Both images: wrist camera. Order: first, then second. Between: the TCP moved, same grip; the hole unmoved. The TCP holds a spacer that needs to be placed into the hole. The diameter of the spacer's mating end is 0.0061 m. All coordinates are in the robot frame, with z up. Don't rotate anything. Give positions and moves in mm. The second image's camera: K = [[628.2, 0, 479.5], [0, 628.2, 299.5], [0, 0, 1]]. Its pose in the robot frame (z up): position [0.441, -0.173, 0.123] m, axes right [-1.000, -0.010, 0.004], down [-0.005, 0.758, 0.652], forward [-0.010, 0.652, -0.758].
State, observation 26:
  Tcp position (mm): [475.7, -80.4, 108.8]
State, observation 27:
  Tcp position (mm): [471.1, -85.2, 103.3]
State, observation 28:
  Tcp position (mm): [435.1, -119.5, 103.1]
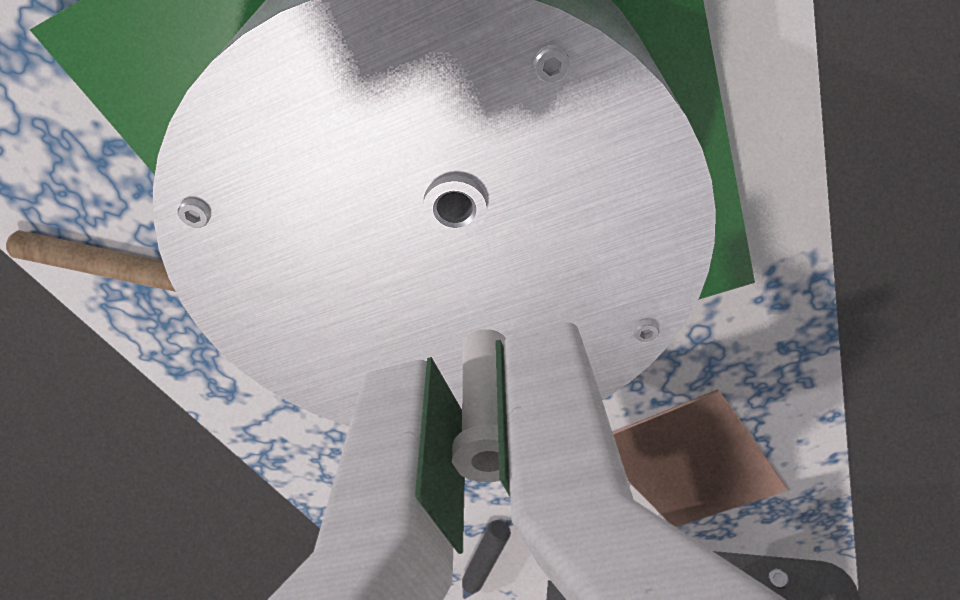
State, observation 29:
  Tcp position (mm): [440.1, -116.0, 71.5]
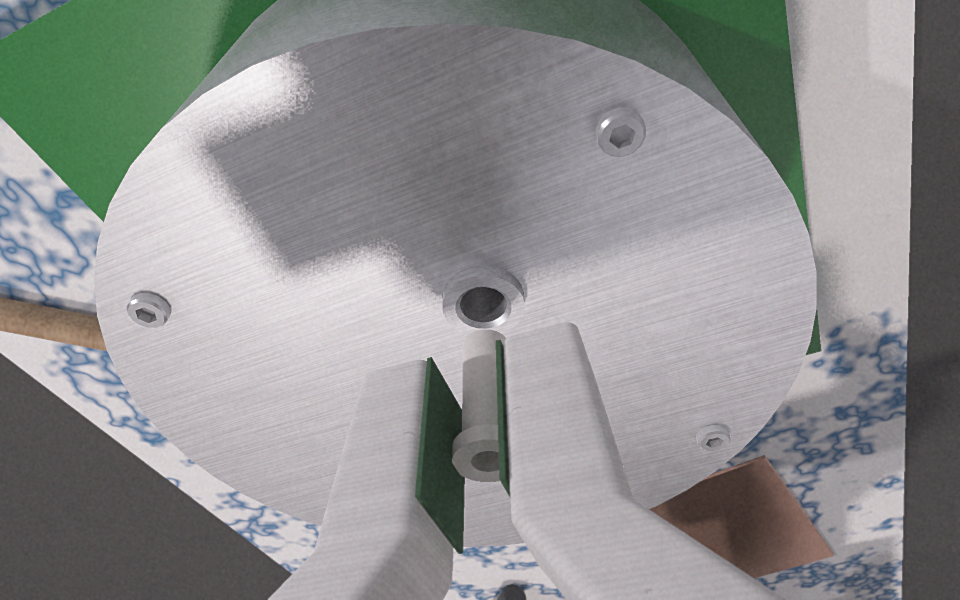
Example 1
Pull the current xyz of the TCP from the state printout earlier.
[440.1, -116.0, 71.5]

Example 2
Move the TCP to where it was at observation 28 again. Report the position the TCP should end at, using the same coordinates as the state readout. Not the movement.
[435.1, -119.5, 103.1]

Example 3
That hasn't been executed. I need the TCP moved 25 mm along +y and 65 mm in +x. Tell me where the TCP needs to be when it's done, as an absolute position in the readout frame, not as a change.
[505.1, -91.0, 71.5]
